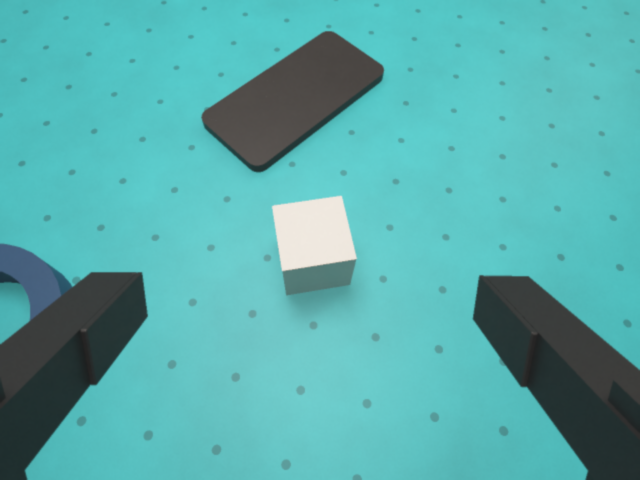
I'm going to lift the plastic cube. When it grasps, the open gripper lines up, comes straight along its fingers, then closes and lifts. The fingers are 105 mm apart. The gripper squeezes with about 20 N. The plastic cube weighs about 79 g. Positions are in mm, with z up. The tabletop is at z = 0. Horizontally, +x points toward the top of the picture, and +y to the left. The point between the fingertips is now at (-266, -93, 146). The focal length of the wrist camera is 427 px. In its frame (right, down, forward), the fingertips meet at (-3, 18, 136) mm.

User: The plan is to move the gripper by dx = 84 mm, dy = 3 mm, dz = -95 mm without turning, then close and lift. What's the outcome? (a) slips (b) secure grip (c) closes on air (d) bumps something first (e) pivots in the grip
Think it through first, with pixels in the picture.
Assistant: Open fingertips: (219, 213) and (393, 215)
Their height above the table: 51 mm
Way in: clear.
Between the pads: nothing. They close 2 mm to the side of it.
Answer: c

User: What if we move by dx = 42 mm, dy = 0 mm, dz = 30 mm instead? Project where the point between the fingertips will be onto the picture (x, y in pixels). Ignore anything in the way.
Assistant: (313, 128)

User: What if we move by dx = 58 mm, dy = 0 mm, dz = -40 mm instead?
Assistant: (312, 204)

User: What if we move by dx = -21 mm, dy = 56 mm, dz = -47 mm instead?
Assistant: (168, 385)

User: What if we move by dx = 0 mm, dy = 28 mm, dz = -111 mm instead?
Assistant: (260, 361)
